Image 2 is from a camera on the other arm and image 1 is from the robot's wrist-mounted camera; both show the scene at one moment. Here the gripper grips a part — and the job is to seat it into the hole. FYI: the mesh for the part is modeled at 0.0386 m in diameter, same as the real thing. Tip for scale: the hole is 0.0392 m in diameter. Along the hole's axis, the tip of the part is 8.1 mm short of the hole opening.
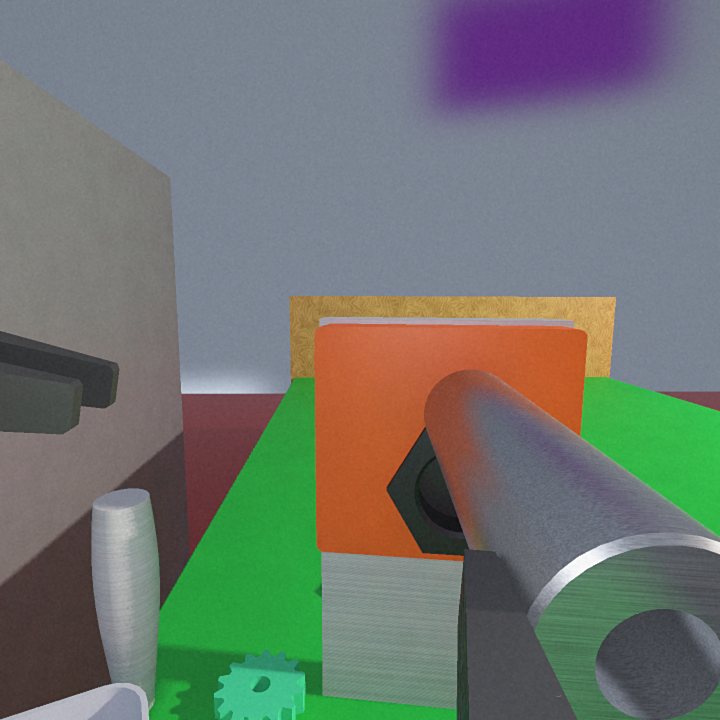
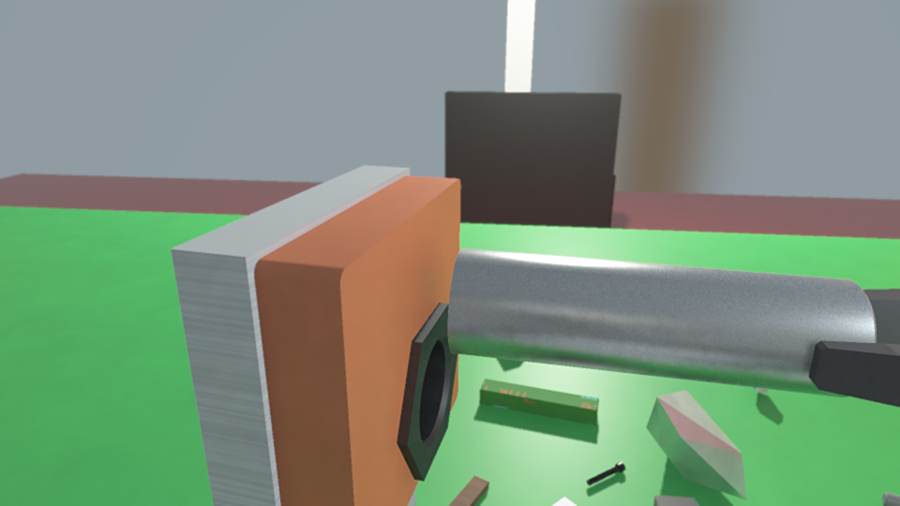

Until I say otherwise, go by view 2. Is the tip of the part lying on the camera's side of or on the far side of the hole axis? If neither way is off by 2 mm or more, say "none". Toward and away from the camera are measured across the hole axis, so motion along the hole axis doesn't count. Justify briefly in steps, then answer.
View 2: leading end at (457, 300), hole at (436, 390)
View 1: leading end at (469, 414), hole at (462, 494)
Let g be the gap along the axis, d the offset away from view 2's camera, and s the offset downward in view 2
s ≈ -34.4 mm
In view 2 it looks 2.7 mm out along the axis: 0.97 g + 0.24 d + 0.02 s = 2.7
In view 1 it looks 11.3 mm across the axis (right is positive): 0.71 d - 0.71 s = 11.3
Solving: g = 8.1 mm, d = -18.5 mm
So: camera's side

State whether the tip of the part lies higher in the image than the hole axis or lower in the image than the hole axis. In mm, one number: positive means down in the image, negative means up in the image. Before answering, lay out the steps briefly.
Leading end at (457, 300), hole at (436, 390)
Gap along the axis ≈ 8.1 mm
Pushed straight in, it lands at (436, 298)
Its miss has a component of 91.2 px up in the image
Scale that way ≈ 2.65 px/mm
Offset = 91.2 / 2.65 = 34.4 mm
So: -34.4

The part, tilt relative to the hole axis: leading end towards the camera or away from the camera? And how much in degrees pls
towards, 4°

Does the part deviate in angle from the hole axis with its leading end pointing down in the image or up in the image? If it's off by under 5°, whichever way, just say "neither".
neither
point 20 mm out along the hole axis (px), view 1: (467, 515)
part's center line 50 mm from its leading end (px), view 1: (502, 457)
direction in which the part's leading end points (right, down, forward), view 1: [0.04, -0.15, 0.99]
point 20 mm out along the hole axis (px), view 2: (486, 398)
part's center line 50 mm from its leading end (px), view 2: (597, 313)
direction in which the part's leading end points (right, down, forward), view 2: [-0.98, -0.08, 0.17]
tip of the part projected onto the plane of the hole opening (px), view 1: (467, 409)

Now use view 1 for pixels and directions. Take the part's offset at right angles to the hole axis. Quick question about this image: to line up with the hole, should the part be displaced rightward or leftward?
It should be displaced leftward.

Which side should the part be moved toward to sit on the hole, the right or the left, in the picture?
left
